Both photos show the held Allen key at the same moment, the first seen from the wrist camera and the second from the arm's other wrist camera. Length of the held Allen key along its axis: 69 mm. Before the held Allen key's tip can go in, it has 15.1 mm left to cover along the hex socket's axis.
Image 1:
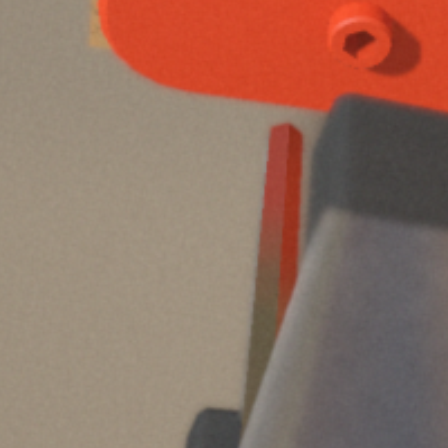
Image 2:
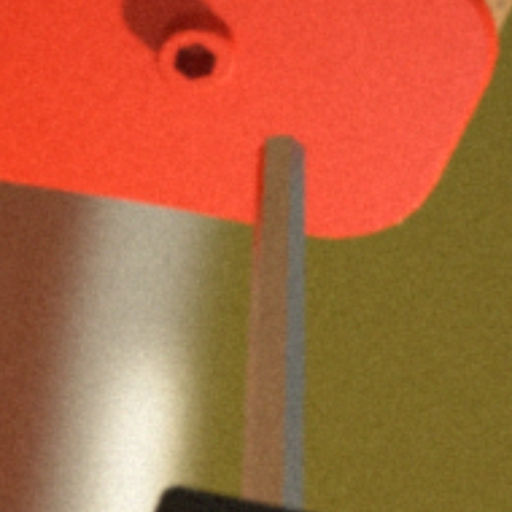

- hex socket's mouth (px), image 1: [361, 45]
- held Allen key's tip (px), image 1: [284, 136]
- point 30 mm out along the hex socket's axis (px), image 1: [361, 234]
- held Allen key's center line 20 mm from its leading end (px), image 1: [276, 255]
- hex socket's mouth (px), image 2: [194, 61]
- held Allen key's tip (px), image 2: [281, 147]
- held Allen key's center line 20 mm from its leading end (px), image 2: [275, 345]
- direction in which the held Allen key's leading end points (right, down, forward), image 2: [0.01, -0.91, 0.42]
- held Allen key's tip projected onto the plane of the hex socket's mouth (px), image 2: [279, 58]
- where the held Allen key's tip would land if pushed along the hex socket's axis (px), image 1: [291, 50]
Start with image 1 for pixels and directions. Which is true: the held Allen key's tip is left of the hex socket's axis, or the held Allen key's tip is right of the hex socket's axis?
left
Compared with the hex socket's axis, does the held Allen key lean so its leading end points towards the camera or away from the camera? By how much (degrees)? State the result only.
10.1 degrees away
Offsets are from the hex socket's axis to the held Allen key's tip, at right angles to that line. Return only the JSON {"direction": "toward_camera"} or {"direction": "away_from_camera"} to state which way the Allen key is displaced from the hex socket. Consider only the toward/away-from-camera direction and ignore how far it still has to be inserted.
{"direction": "away_from_camera"}
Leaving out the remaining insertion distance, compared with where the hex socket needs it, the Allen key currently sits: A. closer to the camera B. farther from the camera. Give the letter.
B
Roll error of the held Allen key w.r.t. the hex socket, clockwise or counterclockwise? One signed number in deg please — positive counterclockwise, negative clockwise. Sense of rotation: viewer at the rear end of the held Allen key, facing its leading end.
-5.5
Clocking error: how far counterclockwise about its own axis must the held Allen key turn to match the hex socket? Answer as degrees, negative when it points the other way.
+5.5
